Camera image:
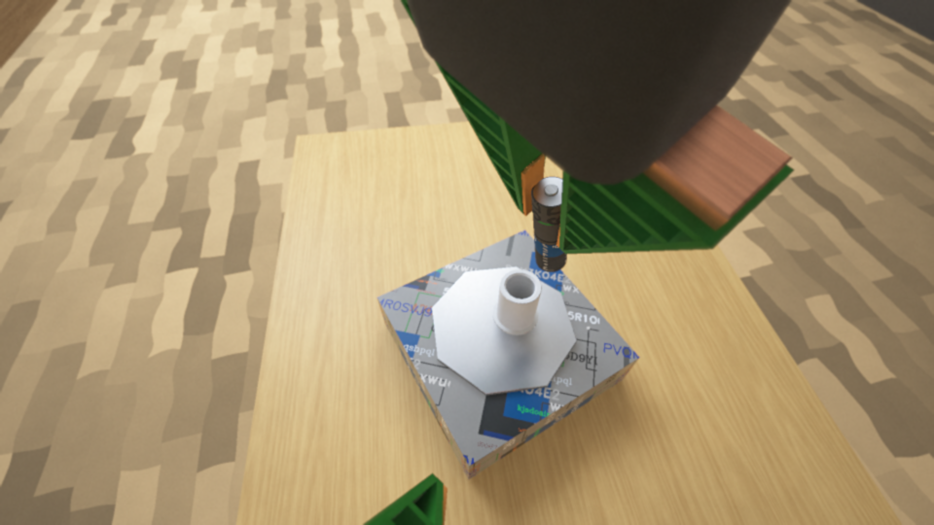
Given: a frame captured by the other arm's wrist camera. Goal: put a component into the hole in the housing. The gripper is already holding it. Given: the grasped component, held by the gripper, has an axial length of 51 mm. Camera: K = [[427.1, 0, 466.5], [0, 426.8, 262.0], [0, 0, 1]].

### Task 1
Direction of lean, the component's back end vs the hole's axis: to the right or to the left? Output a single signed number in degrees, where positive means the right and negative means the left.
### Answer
-7

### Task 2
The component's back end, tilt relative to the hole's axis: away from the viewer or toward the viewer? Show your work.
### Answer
If it were straight, the component would be seen about 40° from end-on
It's seen about 29° from end-on
Its back end leans 40 - 29 = 11° toward the viewer, so its tip points away from the viewer
Answer: toward
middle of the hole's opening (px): (520,285)
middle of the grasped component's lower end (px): (551,258)
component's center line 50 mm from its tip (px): (551,191)
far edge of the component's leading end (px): (553,245)
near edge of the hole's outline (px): (517,297)
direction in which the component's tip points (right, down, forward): [0.17, 0.48, 0.86]
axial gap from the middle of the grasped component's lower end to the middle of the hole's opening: 22.7 mm
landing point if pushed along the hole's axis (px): (543,286)
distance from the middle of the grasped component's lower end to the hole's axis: 11.6 mm
